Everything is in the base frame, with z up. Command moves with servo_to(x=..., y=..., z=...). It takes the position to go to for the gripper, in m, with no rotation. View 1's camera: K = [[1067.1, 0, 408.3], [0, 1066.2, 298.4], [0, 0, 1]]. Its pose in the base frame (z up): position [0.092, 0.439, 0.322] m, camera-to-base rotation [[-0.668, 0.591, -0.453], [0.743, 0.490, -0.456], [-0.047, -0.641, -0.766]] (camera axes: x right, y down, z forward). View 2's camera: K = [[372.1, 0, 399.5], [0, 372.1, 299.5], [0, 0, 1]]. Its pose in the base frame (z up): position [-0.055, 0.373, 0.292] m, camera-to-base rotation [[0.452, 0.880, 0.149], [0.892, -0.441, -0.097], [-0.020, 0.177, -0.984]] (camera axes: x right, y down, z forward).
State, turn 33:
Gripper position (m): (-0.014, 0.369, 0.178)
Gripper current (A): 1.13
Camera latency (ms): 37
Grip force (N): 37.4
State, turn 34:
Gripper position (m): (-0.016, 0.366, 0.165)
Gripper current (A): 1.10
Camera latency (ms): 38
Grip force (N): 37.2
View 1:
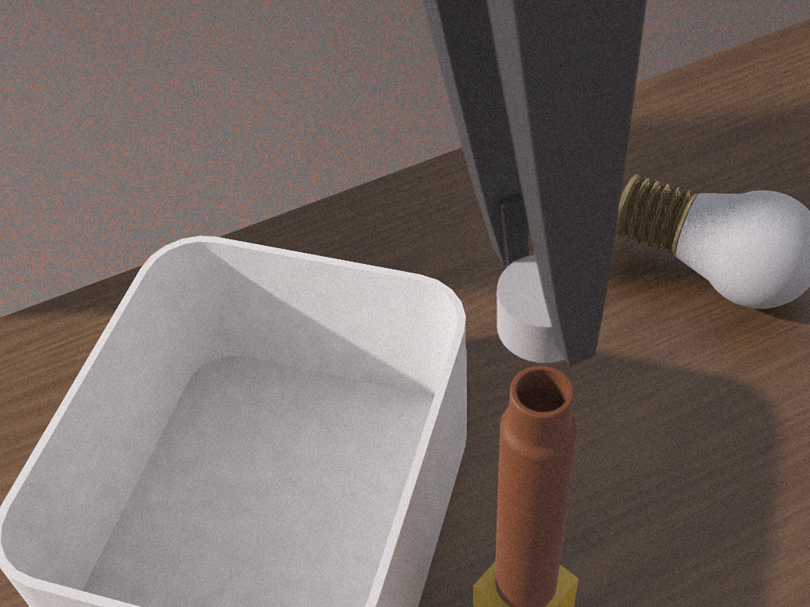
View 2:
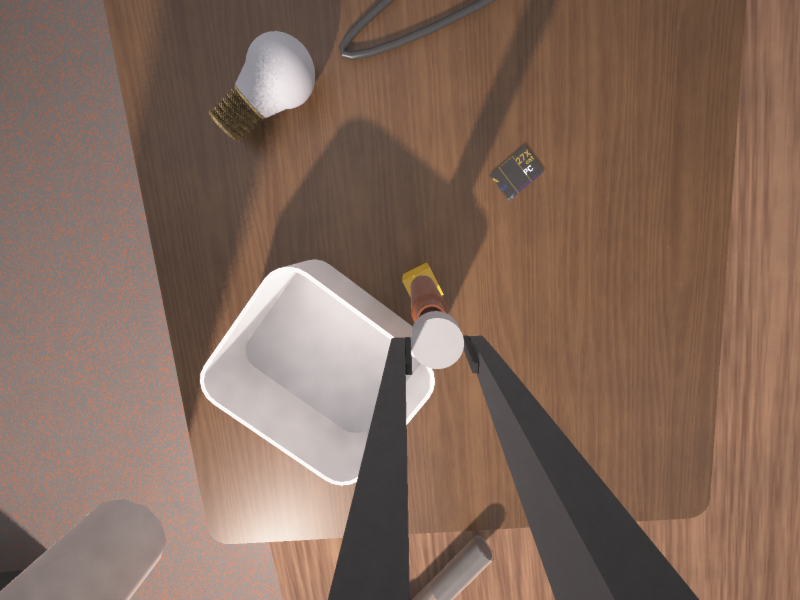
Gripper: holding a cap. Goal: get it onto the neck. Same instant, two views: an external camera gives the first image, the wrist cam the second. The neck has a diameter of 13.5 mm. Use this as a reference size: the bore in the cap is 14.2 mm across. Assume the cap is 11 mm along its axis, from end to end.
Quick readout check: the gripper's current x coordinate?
-0.016
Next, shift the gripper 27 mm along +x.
servo_to(x=0.011, y=0.366, z=0.165)
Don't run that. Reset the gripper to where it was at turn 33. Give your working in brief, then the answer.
Now at (-0.016, 0.366, 0.165)
Move by (0.002, 0.003, 0.013)
x: -0.016 + 0.002 = -0.014
y: 0.366 + 0.003 = 0.369
z: 0.165 + 0.013 = 0.178
So: servo_to(x=-0.014, y=0.369, z=0.178)
